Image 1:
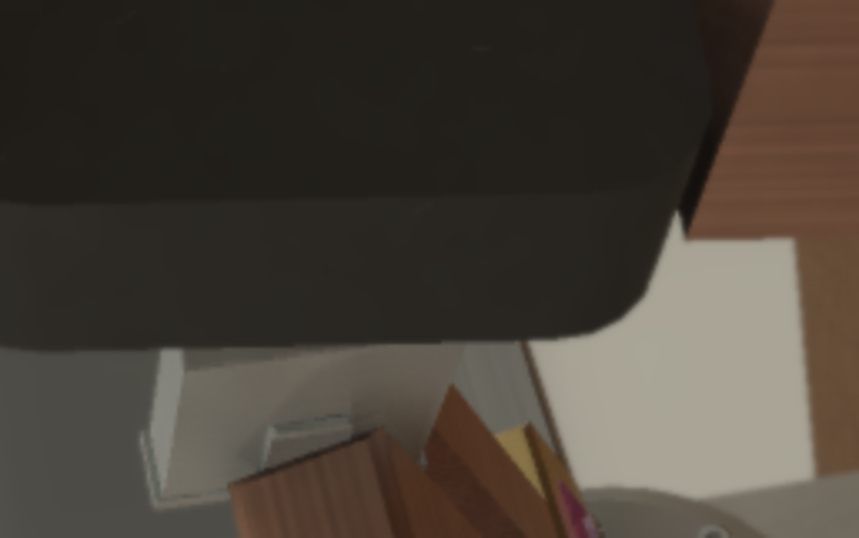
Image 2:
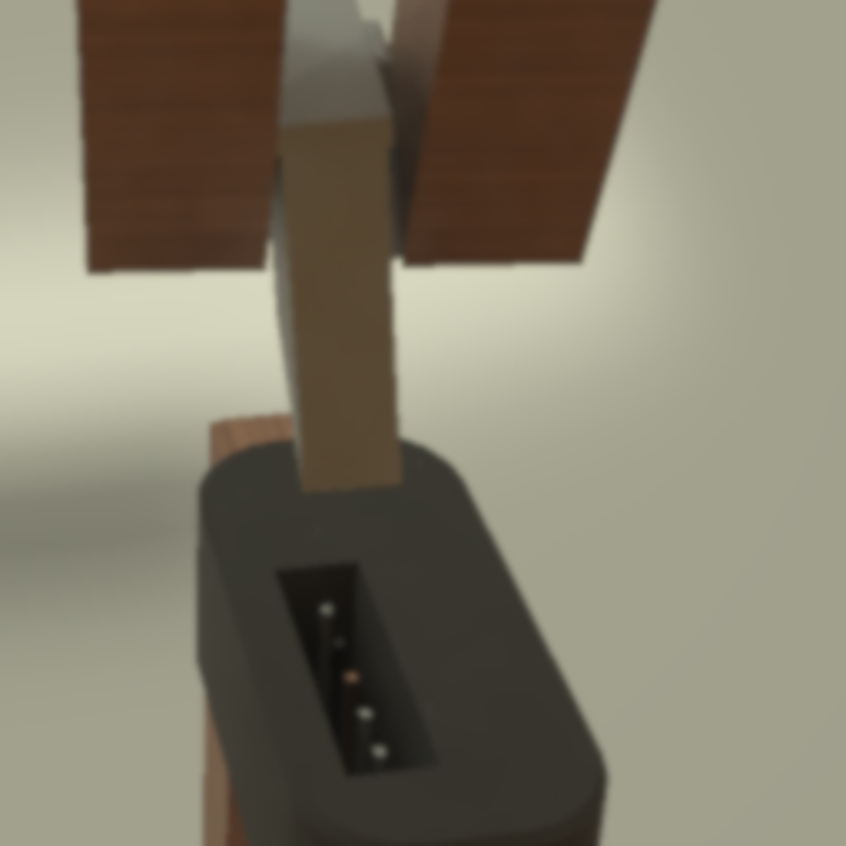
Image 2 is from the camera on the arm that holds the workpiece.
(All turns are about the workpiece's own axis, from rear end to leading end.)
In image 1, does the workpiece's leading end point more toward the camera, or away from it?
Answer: Toward
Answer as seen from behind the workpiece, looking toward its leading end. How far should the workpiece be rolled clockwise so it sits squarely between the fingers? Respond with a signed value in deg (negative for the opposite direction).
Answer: 0
